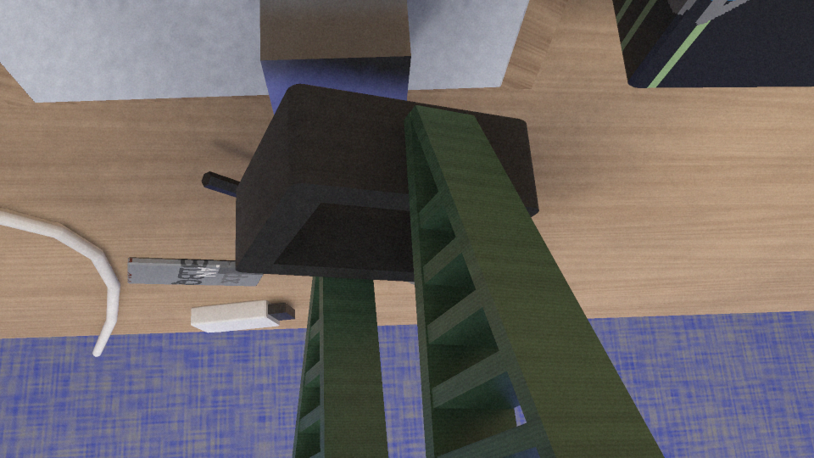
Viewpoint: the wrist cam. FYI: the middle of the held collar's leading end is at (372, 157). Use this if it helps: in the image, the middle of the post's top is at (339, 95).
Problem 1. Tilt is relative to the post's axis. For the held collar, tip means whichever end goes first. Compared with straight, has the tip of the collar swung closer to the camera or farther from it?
farther

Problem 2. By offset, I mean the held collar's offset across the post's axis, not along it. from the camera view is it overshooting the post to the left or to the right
to the right

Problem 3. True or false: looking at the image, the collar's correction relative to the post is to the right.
False

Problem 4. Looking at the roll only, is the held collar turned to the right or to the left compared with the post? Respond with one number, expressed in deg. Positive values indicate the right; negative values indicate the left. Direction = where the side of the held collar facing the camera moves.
21

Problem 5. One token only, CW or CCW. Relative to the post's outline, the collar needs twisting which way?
CCW

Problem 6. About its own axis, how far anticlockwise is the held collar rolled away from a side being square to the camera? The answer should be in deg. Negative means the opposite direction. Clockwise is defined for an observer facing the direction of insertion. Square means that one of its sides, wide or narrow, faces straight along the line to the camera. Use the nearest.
-22
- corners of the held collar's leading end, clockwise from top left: (290, 80), (530, 119), (427, 210), (234, 191)
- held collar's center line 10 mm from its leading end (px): (376, 228)
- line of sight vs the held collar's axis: 64 degrees
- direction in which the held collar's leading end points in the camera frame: [-0.07, -0.93, 0.35]
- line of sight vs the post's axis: 61 degrees

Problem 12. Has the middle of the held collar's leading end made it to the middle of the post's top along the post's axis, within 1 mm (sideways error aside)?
no
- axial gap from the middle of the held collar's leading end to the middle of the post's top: 9.5 mm
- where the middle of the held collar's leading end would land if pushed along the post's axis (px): (368, 93)
